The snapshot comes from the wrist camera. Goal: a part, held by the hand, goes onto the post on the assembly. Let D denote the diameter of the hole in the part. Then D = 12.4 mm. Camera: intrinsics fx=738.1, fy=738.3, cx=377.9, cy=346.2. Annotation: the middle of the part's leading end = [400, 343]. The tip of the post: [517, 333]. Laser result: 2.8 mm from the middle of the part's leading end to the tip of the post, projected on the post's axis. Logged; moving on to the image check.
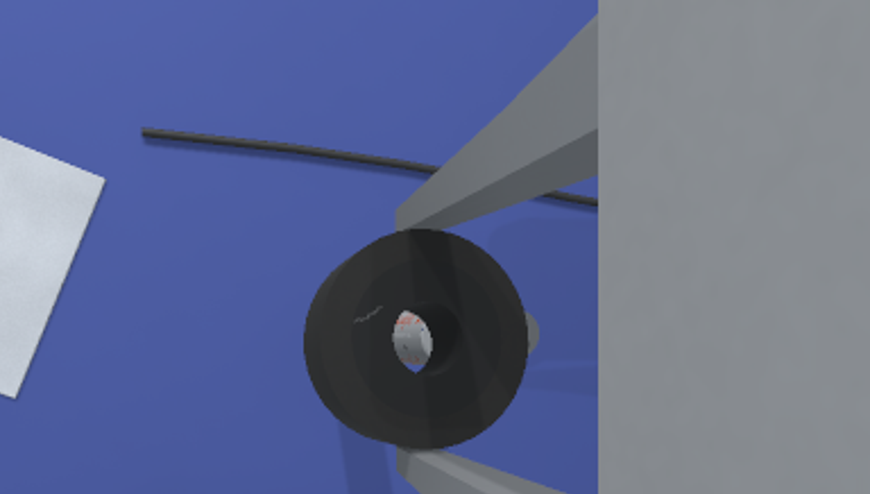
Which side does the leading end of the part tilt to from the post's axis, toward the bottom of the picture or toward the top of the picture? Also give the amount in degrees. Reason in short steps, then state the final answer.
Leading end at [400, 343]
10 mm back along its center line: [418, 340]
If it were straight, that would be at [418, 343]
The difference has a component of 3.7 px toward the top of the picture
At about 5.74 px/mm, that's 3.7 / 5.74 = 0.6 mm
Its rear end leans asin(0.6 / 10) = 3° that way, so its leading end points toward the bottom of the picture
Final answer: Down, 3°
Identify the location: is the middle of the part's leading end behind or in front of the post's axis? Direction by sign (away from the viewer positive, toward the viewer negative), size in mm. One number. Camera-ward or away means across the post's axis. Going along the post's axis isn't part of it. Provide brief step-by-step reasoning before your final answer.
Leading end at [400, 343], post at [517, 333]
Gap along the axis ≈ 2.8 mm
Pushed straight on, it lands at [396, 343]
Its miss has a component of 121.7 px toward the viewer
Scale that way ≈ 4.75 px/mm
Offset = 121.7 / 4.75 = 25.6 mm
Final answer: -25.6
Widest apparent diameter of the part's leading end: 198 px
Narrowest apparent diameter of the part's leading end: 187 px
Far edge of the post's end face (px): [539, 333]
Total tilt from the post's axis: 4°
